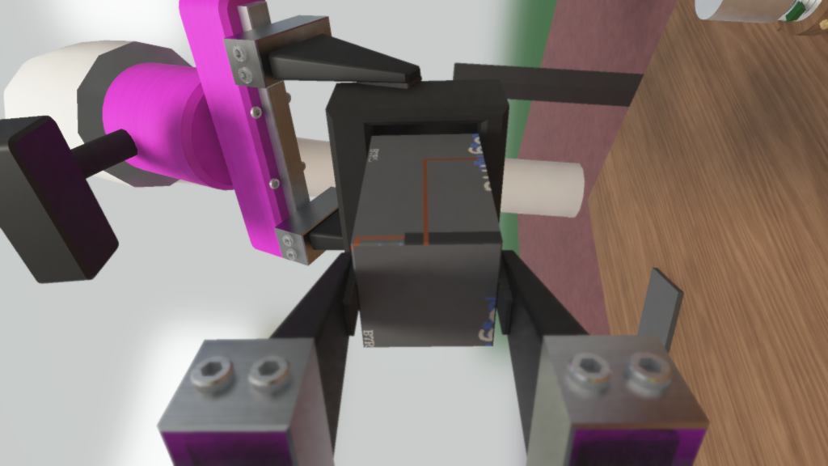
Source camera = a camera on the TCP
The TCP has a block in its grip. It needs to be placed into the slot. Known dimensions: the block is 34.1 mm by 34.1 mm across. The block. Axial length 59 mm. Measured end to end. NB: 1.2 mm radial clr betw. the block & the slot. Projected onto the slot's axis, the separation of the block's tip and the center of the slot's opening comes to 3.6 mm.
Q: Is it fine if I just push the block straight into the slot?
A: Yes. It's lined up and straight, so guide it straight in.

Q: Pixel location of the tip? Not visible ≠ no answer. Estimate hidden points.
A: (425, 180)

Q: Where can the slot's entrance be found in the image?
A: (426, 175)

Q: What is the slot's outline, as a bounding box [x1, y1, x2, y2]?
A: [369, 125, 481, 220]

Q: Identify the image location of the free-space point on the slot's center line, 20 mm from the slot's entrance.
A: (426, 206)

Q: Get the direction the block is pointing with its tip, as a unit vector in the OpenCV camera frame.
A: [0.01, -0.57, 0.82]

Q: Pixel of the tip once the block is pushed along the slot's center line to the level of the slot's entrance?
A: (425, 175)
